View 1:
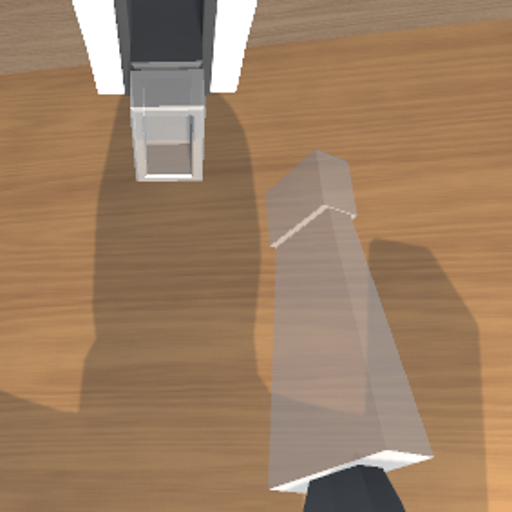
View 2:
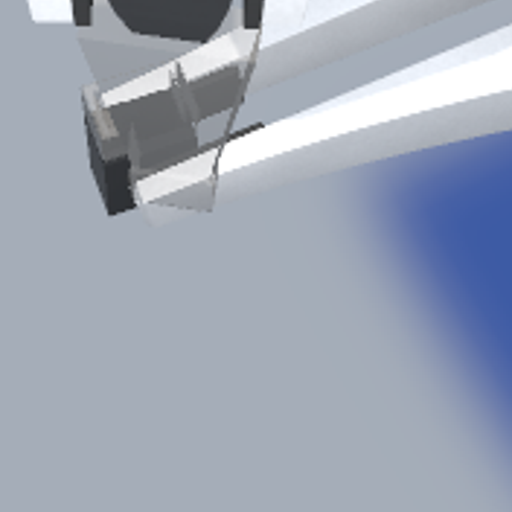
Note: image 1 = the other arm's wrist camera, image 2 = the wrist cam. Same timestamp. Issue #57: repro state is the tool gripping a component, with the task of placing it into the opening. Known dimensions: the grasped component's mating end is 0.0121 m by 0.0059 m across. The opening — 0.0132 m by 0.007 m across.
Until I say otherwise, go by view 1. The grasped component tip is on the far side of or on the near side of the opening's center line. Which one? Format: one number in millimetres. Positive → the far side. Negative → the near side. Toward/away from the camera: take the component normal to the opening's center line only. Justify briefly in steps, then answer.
View 1: tip at [304, 177], opening at [168, 148]
View 2: tip at [175, 189], opening at [139, 97]
Let g be the gap along the axis, d the offset away from view 1's camera, and s the offset to the right in view 1
s ≈ 19.7 mm
In view 1 it looks 4.6 mm out along the axis: 0.76 g + 0.64 d - 0.08 s = 4.6
In view 2 it looks 4.9 mm across the axis (right is positive): -0.91 d + 0.41 s = 4.9
Solving: g = 5.2 mm, d = 3.5 mm
Final answer: 3.5

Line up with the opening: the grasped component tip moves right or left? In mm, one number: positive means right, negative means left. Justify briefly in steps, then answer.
Tip at [304, 177], opening at [168, 148]
Gap along the axis ≈ 5.0 mm
Pushed straight in, it lands at [301, 150]
Its miss has a component of 131.9 px right
Scale that way ≈ 6.69 px/mm
Offset = 131.9 / 6.69 = 19.7 mm
Final answer: -19.7

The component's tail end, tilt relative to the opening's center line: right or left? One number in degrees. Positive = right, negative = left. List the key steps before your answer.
Tip at [304, 177]
30 mm back along its center line: [330, 368]
If it were straight, that would be at [331, 366]
The difference has a component of 0.9 px left
At about 8.0 px/mm, that's 0.9 / 8.0 = 0.1 mm
Its tail end leans asin(0.1 / 30) = 0° that way
Final answer: 0

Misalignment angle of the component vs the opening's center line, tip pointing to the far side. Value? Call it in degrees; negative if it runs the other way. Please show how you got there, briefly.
If it were straight, the component would be seen about 53° from end-on
It's seen about 54° from end-on
Its tail end leans 54 - 53 = 1° to the far side, so its tip points to the near side
Final answer: -1

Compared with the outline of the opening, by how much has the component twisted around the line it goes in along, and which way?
Clockwise, 30°.

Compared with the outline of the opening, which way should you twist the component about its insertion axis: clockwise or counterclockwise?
Twist it counterclockwise.

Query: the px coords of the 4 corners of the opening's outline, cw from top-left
[143, 118], [192, 117], [191, 175], [147, 176]

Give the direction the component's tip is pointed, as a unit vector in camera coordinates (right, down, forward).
[-0.02, -0.88, 0.48]

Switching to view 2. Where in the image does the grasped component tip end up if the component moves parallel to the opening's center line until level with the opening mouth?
[175, 204]

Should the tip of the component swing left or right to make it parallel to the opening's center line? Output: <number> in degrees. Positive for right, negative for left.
-1

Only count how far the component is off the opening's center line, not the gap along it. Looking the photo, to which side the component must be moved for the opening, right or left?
Left

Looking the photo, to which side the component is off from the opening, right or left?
Right
